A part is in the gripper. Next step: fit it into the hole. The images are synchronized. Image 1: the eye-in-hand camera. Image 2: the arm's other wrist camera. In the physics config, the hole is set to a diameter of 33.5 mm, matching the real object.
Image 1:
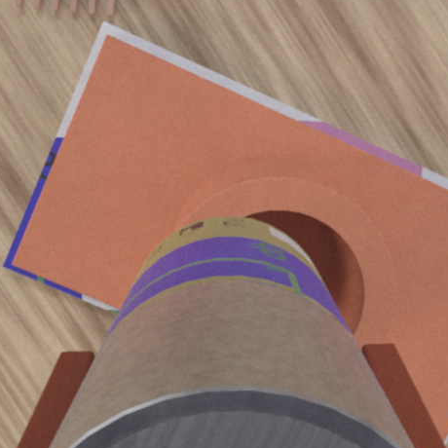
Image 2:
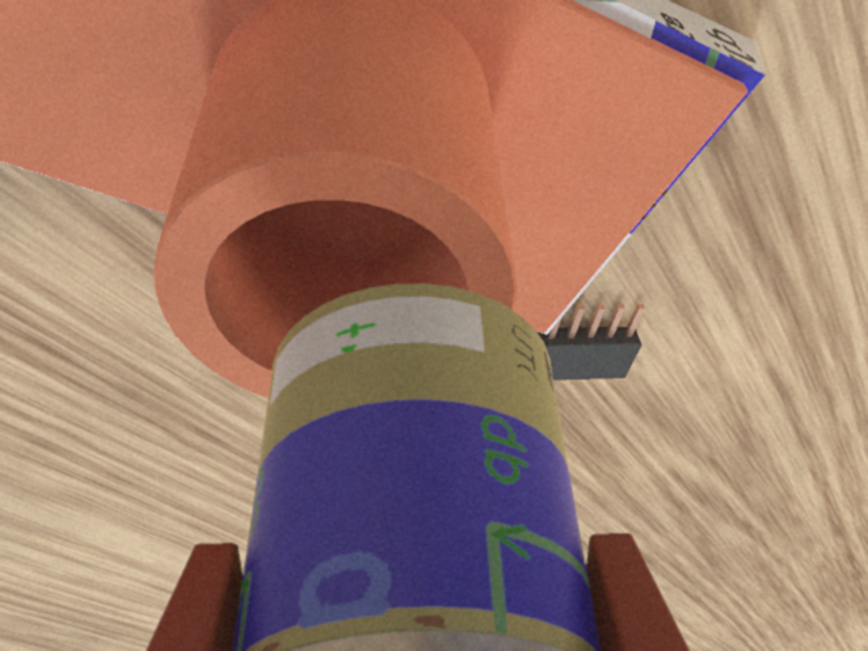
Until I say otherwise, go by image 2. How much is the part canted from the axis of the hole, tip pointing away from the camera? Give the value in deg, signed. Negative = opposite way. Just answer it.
0.0
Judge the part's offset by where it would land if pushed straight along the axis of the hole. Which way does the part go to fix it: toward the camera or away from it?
Toward the camera, 1 mm.
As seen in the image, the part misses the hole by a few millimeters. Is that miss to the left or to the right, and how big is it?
To the right, 9 mm
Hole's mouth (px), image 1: (277, 296)
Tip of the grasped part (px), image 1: (228, 311)
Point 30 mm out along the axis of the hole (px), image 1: (295, 365)
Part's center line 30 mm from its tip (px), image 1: (229, 397)
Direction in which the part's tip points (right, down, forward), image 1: [-0.03, -0.13, 0.99]
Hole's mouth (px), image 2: (338, 304)
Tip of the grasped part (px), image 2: (412, 380)
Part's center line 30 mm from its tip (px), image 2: (416, 629)
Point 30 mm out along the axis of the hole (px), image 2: (323, 513)
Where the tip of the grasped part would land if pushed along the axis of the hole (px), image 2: (411, 311)
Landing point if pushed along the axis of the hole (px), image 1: (228, 290)
